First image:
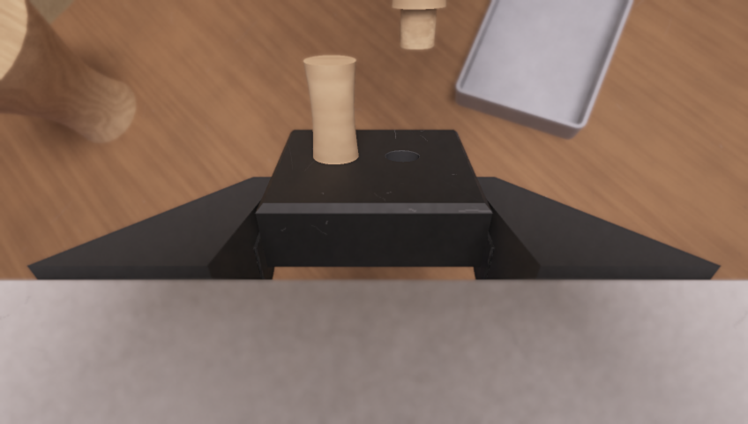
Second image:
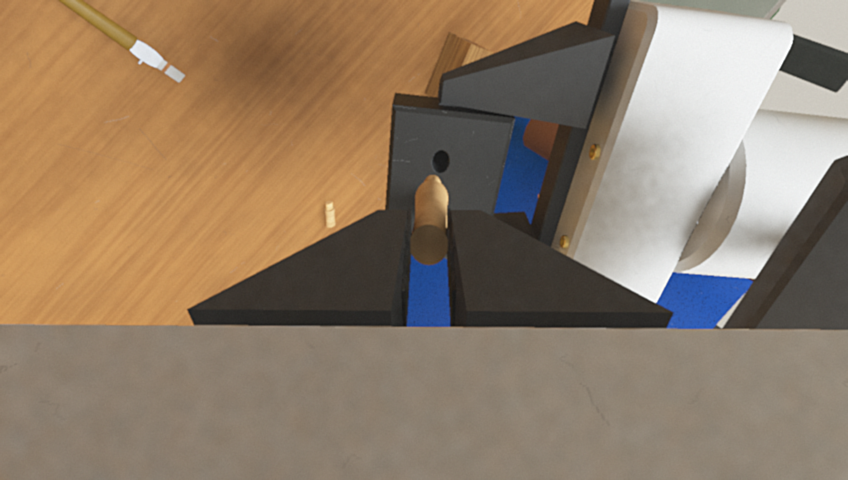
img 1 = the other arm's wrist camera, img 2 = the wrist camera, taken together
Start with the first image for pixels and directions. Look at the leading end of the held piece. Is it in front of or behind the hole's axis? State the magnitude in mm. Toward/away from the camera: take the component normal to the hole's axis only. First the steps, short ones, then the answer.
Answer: The first image: leading end at [417, 47], hole at [402, 155]
The second image: leading end at [432, 186], hole at [440, 161]
Let g be the gap along the axis, d the offset away from the first image's camera, and s the offset to the right in the first image
s ≈ 1.9 mm
In the first image it looks 22.7 mm out along the axis: 0.89 g + 0.46 d - 0.01 s = 22.7
In the second image it looks -2.8 mm across the axis (right is positive): -0.96 d + 0.28 s = -2.8
Solving: g = 23.7 mm, d = 3.5 mm
Answer: Behind, 3.5 mm

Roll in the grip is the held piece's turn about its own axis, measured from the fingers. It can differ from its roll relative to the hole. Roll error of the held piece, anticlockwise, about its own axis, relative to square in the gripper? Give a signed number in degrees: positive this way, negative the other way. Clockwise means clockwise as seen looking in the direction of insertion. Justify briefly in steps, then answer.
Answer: Across its leading end, its midline runs from [399, 47] to [433, 46]
Square in the fingers, that would run from [400, 48] to [433, 46]
So it's rolled about 1° clockwise
Answer: -1

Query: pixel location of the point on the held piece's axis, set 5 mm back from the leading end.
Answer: [418, 21]

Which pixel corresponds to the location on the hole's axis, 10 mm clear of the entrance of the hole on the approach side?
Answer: [404, 116]

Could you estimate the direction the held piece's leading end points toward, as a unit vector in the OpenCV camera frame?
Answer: [0.02, 0.83, 0.55]

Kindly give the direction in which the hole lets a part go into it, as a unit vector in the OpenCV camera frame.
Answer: [0.00, 0.81, 0.58]

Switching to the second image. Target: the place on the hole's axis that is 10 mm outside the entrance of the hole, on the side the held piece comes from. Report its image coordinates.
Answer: [441, 174]

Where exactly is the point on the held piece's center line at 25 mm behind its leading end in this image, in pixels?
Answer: [429, 234]

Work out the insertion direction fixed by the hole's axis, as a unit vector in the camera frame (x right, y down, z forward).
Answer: [0.01, -0.54, 0.84]

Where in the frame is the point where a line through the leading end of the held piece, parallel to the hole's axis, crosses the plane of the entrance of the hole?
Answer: [431, 154]

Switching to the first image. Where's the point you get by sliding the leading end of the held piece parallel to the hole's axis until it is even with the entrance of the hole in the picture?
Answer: [410, 149]
